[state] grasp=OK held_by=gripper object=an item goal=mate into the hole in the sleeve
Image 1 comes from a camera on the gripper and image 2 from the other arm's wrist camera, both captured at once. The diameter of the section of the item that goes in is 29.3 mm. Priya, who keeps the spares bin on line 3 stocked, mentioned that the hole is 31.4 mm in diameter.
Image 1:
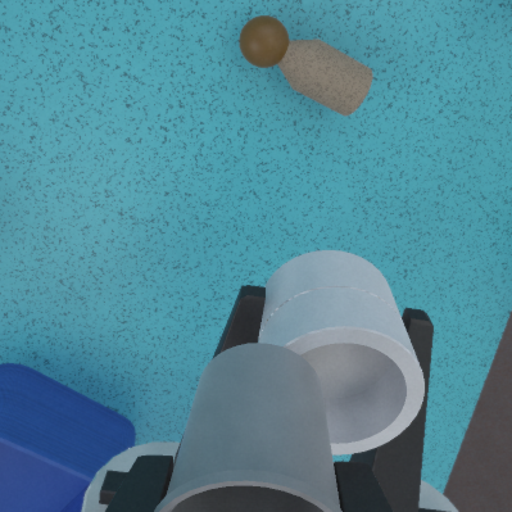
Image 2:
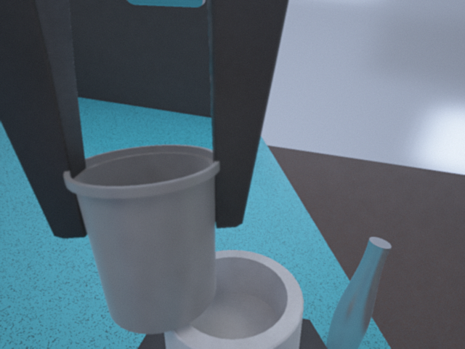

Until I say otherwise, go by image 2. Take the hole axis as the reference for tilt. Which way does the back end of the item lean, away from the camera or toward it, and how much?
Away from the camera, 2 degrees.
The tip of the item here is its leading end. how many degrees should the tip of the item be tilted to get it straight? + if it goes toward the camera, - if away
-2°
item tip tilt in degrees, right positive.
2
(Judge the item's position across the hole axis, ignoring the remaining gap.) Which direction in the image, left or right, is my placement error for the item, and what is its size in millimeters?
Left, 19 mm
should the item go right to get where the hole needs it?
yes
